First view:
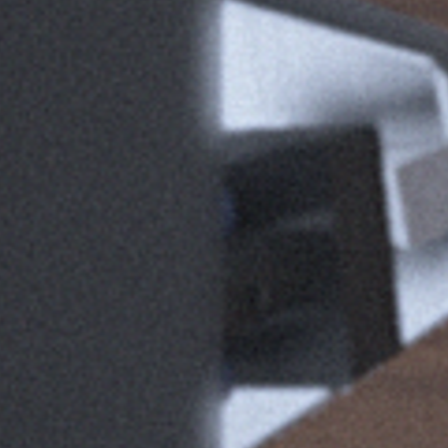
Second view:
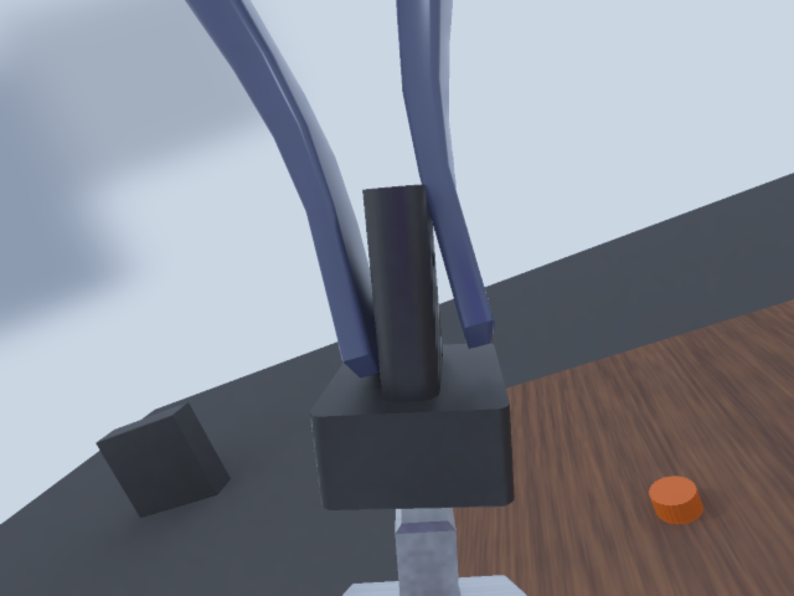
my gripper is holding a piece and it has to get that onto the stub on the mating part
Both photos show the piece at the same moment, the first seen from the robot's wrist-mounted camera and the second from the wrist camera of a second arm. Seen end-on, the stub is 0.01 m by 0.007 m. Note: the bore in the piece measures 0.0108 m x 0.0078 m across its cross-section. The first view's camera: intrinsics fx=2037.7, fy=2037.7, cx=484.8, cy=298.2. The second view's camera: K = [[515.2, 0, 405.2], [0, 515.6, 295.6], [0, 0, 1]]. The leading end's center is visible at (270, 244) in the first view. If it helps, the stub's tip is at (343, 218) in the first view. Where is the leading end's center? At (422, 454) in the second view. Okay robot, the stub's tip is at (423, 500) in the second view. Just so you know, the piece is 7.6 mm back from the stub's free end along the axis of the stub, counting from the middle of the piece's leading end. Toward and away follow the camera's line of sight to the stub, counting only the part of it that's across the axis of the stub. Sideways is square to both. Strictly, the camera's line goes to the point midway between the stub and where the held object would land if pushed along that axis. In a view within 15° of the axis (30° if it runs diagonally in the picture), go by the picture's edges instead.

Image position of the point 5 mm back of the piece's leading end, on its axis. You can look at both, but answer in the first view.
(240, 256)

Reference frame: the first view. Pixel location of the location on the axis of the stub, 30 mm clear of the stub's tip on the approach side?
(145, 307)

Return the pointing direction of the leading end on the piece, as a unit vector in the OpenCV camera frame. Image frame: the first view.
[0.37, -0.22, 0.90]

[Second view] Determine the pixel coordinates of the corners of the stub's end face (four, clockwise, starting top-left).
(401, 482), (442, 479), (448, 520), (401, 523)

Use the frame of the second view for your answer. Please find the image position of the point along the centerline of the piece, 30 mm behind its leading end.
(400, 189)

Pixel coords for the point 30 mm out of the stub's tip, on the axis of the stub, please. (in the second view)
(408, 258)

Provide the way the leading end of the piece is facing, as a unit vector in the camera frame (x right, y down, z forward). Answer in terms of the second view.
[0.08, 0.98, 0.18]

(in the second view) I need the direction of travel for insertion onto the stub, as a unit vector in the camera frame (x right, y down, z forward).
[0.06, 0.98, 0.20]

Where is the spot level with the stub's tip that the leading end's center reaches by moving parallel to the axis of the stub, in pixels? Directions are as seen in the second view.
(426, 513)

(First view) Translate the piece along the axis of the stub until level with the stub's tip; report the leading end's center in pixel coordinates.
(315, 224)

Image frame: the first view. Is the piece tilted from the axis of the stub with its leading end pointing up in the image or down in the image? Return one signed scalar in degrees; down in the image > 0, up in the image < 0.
0.7

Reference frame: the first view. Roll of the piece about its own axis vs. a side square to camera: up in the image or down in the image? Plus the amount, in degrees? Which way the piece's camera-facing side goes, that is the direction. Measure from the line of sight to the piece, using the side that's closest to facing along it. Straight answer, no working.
down, 18.5°

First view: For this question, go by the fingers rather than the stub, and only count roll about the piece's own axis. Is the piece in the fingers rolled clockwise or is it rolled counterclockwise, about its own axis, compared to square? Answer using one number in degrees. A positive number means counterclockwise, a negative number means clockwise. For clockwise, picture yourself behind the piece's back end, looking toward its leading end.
0.6

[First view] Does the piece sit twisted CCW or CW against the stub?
It sits twisted 5.4° CW.

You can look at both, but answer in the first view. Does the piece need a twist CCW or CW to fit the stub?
It needs a 5.4° twist CCW.

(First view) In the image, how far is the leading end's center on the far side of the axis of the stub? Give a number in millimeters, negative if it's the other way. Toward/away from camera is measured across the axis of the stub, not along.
2.7

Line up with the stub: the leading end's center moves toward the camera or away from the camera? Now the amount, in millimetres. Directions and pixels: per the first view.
toward, 2.7 mm

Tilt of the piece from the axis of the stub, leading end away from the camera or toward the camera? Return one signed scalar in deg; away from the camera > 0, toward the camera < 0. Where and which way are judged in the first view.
1.9

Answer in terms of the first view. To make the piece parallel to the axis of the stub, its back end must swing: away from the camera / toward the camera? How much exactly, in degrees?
away, 1.9°

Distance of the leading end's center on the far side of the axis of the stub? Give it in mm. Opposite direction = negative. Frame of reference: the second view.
-2.7

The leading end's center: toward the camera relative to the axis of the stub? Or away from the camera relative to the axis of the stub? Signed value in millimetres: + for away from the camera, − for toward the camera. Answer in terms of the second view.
-2.7
